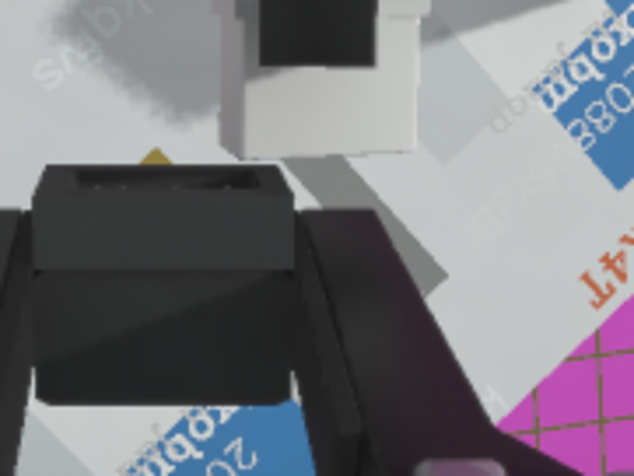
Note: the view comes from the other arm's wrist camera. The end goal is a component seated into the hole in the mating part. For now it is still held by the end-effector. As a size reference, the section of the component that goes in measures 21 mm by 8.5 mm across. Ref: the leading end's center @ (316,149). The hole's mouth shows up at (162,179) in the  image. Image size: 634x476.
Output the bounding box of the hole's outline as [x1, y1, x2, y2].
[63, 169, 262, 188]
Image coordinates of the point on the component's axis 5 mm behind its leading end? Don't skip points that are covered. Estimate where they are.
(317,106)
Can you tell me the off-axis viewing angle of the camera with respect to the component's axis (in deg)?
78 degrees
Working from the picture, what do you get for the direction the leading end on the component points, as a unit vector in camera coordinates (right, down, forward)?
[0.00, 0.99, 0.11]
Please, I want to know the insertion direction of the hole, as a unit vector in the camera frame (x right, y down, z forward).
[0.00, 0.99, 0.11]
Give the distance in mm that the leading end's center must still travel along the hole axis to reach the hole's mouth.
3.2 mm
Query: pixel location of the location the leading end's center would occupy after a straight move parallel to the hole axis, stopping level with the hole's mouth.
(316,176)
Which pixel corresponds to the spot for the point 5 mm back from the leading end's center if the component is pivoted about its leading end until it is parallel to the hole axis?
(317,106)
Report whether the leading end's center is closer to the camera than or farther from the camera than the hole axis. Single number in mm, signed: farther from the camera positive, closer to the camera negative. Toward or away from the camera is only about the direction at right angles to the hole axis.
2.6
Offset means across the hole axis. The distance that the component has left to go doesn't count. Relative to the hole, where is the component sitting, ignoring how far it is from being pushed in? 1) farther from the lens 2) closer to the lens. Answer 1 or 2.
1
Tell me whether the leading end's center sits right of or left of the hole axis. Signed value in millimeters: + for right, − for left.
17.4
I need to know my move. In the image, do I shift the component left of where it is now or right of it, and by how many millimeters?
Left of it, 17.4 mm
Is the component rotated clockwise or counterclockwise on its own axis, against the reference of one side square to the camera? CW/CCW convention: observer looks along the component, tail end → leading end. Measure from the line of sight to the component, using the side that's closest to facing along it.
counterclockwise
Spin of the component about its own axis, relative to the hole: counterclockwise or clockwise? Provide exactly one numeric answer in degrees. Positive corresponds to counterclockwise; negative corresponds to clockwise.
12
